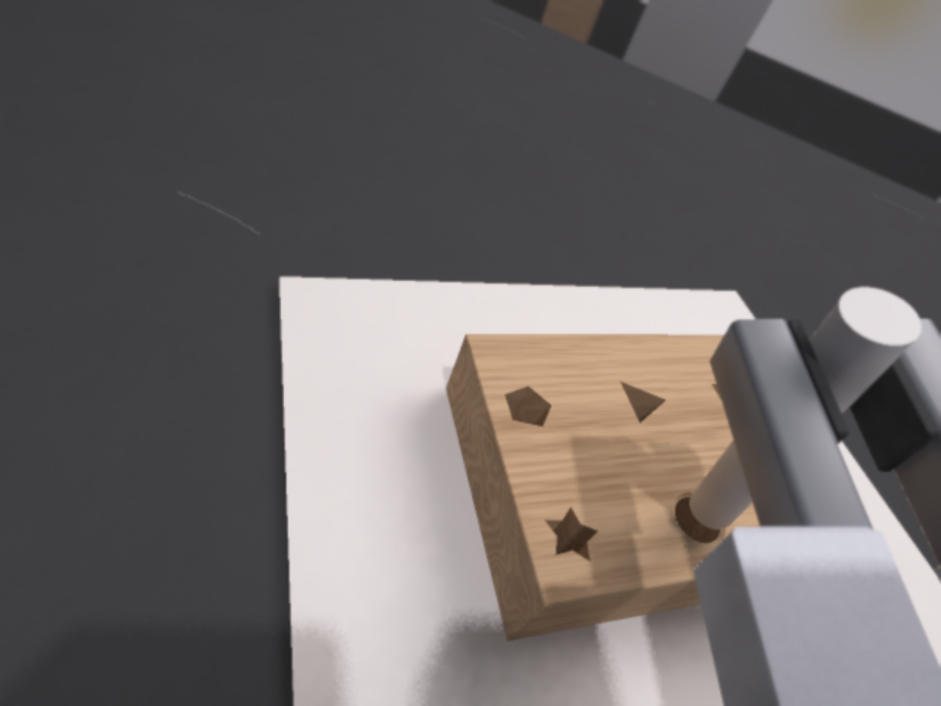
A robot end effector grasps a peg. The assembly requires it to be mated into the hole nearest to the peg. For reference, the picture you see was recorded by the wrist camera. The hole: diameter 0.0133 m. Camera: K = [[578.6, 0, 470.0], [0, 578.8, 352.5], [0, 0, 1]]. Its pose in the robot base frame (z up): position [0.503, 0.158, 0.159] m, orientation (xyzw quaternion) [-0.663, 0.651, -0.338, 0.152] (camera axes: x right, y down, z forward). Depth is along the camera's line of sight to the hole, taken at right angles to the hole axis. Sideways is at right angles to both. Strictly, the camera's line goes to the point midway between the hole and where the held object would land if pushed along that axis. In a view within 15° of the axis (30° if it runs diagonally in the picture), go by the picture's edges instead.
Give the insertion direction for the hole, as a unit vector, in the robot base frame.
[0.00, 0.00, -1.00]
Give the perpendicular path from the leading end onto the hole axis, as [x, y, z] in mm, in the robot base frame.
[0.0, 0.0, 0.0]
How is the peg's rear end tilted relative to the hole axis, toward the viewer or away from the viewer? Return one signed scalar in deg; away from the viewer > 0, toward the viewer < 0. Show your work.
If it were straight, the peg would be seen about 45° from end-on
It's seen about 31° from end-on
Its rear end leans 45 - 31 = 14° toward the viewer, so its leading end points away from the viewer
So: -14
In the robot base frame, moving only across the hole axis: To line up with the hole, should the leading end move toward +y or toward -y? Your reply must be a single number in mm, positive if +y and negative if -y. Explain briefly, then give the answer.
Move toward the bottom of the picture ≈ 0.0 mm, along [-0.85, -0.52, 0.00]
Move away from the viewer ≈ 0.0 mm, along [0.52, -0.85, 0.00]
y: 0.0 × -0.52 + 0.0 × -0.85 = 0.0 mm
So: 0.0
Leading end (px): [712, 507]
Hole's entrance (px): [699, 517]
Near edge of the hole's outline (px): [685, 529]
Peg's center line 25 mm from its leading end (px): [749, 465]
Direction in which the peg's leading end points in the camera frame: [0.00, 0.60, 0.80]
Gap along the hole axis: 6.4 mm
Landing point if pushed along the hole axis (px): [699, 518]
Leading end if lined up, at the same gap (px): [712, 507]
